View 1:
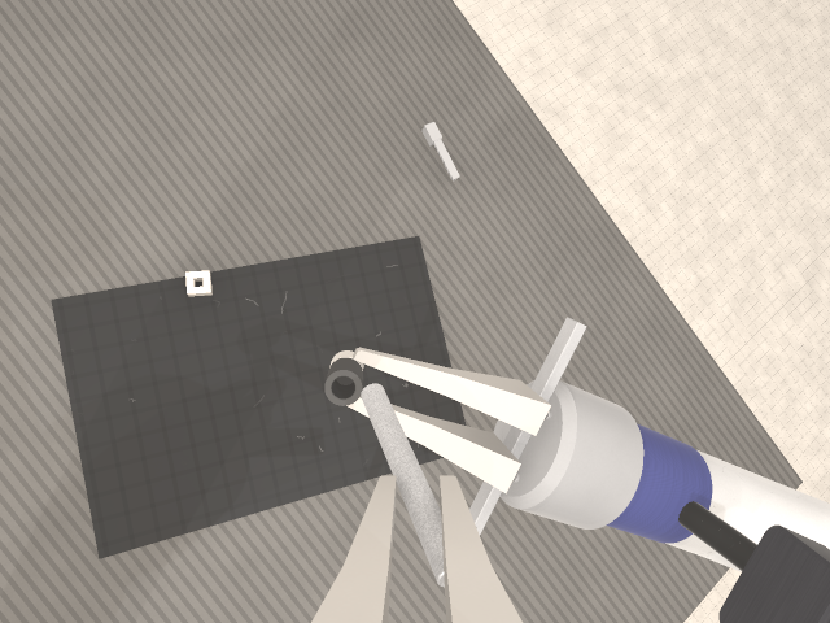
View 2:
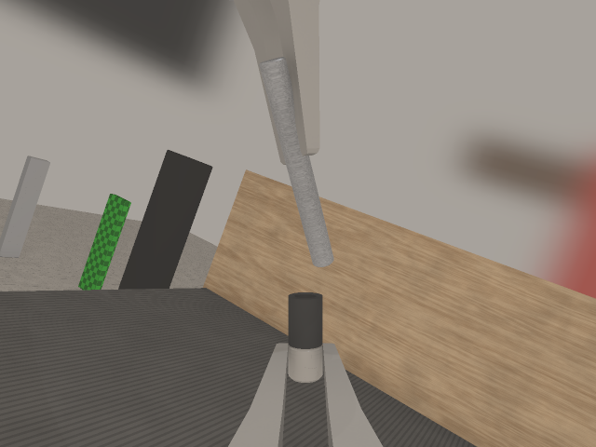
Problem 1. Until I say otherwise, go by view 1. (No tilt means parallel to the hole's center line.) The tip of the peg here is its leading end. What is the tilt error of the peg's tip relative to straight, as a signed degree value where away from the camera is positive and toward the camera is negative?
-21.8°
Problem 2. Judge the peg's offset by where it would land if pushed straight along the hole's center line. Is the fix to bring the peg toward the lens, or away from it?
Away from the lens, 4 mm.
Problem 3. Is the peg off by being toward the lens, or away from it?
Toward the lens, 4 mm.
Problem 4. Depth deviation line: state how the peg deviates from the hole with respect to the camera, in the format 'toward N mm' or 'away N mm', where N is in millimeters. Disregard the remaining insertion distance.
toward 4 mm
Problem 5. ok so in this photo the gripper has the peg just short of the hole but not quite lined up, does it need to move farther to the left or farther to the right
farther to the left
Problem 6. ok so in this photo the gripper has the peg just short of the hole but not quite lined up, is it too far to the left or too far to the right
too far to the right
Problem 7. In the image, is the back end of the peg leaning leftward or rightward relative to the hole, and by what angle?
Rightward, 17.7°
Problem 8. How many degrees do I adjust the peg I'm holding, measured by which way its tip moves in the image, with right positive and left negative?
17.7°
